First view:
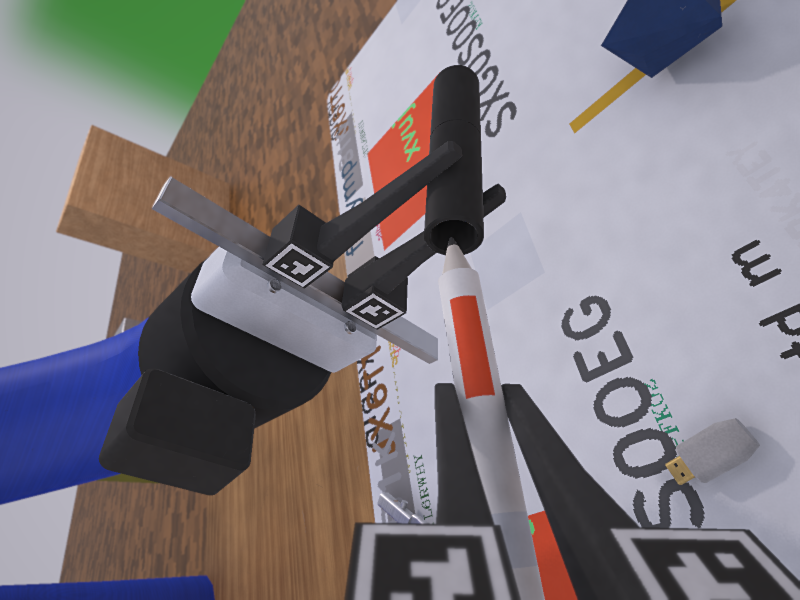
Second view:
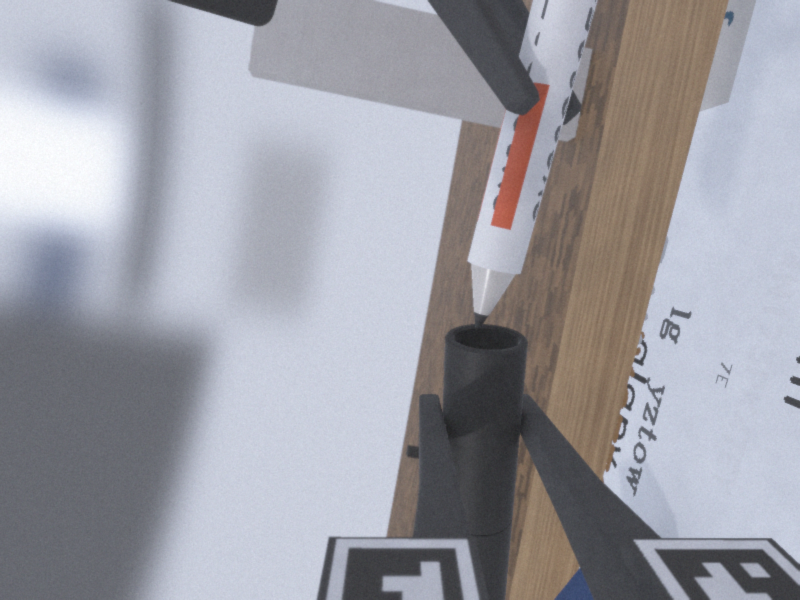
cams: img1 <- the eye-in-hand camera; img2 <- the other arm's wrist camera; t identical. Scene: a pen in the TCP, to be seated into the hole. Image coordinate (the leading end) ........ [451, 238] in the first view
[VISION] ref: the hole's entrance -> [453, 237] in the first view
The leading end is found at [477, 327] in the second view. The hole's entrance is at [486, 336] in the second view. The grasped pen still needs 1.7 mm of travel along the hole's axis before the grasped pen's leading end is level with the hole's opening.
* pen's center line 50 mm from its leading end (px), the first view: [484, 426]
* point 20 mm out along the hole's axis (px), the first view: [452, 298]
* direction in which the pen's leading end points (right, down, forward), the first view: [-0.09, -0.88, 0.47]
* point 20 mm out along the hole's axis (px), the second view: [492, 236]
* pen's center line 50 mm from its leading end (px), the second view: [549, 57]
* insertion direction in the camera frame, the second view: [0.00, 0.96, 0.29]
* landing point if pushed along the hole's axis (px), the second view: [477, 335]
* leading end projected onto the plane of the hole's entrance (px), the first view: [451, 233]
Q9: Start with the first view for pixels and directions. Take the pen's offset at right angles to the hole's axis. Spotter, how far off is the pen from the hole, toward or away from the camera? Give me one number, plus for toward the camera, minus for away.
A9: +2 mm
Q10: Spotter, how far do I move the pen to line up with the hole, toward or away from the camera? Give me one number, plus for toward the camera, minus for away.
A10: -2 mm
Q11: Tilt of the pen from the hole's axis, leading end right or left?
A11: left
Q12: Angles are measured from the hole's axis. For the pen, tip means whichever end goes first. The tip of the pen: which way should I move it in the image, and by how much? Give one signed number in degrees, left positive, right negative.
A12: -9.3°
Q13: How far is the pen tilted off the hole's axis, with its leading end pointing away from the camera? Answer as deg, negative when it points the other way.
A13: -7.4
